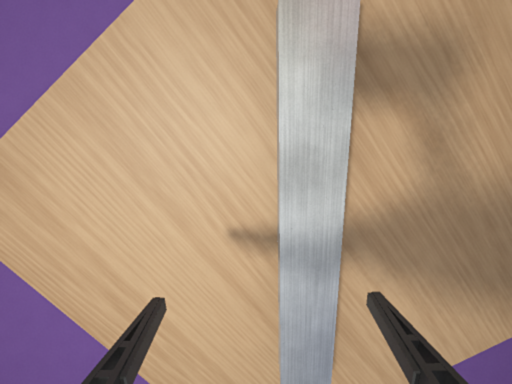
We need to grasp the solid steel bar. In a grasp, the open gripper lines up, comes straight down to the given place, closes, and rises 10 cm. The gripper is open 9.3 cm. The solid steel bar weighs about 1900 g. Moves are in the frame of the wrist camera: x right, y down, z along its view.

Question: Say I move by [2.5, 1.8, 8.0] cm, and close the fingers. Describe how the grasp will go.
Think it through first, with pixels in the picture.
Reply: Open fingertips: [233, 282] and [354, 279]
Their height above the table: 0.8 cm
Way in: clear.
The fingers overlap it by 1.3 cm from their tips.
Width at the pads: 4.2 cm
Once gripped, the pads press on it head-on.
Weight: about 1900 g
Center of mass: [308, 233], 4.2 cm horizontally from the middle of where it's gripped
That's more twist than the pads can resist.
Answer: It swings in the fingers, since they grip too far from its center of mass.

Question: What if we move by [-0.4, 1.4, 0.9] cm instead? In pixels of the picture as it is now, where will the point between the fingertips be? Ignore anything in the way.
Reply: [256, 321]

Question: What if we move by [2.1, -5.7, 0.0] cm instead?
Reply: [310, 179]

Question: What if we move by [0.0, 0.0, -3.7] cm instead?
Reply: [269, 349]

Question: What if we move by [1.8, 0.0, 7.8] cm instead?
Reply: [284, 258]
